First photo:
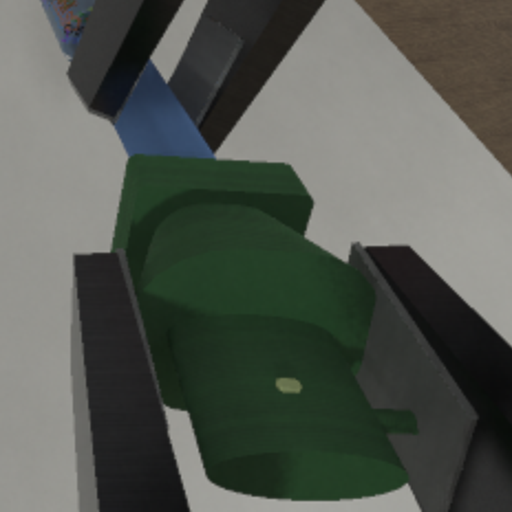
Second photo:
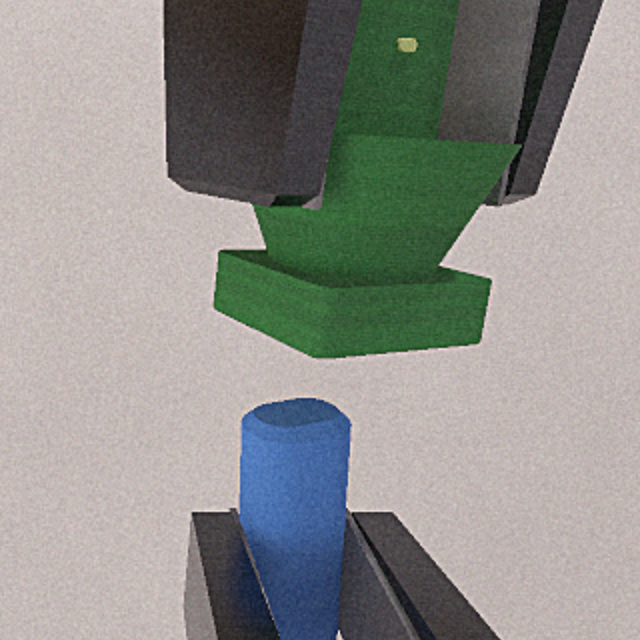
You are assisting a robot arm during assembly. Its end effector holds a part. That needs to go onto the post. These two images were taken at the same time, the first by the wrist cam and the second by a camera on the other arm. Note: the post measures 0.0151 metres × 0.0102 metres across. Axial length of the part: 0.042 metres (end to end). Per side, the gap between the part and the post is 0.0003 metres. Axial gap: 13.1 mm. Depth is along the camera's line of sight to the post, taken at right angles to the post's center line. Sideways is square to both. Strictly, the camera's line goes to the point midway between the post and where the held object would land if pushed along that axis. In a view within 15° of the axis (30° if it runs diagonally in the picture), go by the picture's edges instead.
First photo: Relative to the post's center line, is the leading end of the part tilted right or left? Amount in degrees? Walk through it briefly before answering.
Leading end at (198, 213)
30 mm back along its center line: (267, 377)
If it were straight, that would be at (291, 377)
The difference has a component of 20.8 px left
At about 8.35 px/mm, that's 20.8 / 8.35 = 2.5 mm
Its tail end leans asin(2.5 / 30) = 5° that way, so its leading end points right
Answer: right, 5°
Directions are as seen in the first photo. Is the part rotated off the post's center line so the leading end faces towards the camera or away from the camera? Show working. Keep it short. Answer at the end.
Leading end at (198, 213)
30 mm back along its center line: (267, 377)
If it were straight, that would be at (291, 377)
The difference has a component of 9.3 px towards the camera
At about 5.59 px/mm, that's 9.3 / 5.59 = 1.7 mm
Its tail end leans asin(1.7 / 30) = 3° that way, so its leading end points away from the camera
Answer: away
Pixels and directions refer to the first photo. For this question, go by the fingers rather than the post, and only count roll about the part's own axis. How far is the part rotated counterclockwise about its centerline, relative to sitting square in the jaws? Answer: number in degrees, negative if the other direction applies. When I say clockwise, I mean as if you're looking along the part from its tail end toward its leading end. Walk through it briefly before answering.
Across its leading end, its midline runs from (117, 208) to (279, 217)
Square in the fingers, that would run from (116, 215) to (280, 211)
So it's rolled about 6° clockwise
Answer: -6
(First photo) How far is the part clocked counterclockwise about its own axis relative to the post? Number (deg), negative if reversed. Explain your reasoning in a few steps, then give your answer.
Across its leading end, its midline runs from (117, 208) to (279, 217)
Matched to the post, that would run from (119, 201) to (276, 224)
So it's rolled about 6° counterclockwise
Answer: 6
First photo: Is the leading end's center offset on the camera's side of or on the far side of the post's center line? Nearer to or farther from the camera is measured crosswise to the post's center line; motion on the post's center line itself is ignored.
camera's side
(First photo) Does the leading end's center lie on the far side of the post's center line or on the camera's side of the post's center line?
camera's side
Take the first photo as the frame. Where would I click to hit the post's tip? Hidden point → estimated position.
(184, 180)
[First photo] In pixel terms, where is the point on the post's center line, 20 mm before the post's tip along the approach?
(231, 262)
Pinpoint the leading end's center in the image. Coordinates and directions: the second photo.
(339, 325)
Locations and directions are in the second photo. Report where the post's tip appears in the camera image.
(296, 411)
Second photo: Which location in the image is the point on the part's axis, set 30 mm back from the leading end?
(373, 85)
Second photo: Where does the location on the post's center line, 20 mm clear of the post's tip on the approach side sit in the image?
(302, 269)
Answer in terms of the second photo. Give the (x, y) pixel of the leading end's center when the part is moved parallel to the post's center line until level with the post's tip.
(333, 418)
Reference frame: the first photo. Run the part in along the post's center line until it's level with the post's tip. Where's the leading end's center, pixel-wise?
(171, 163)
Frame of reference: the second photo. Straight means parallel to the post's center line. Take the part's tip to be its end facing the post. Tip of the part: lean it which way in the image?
Right
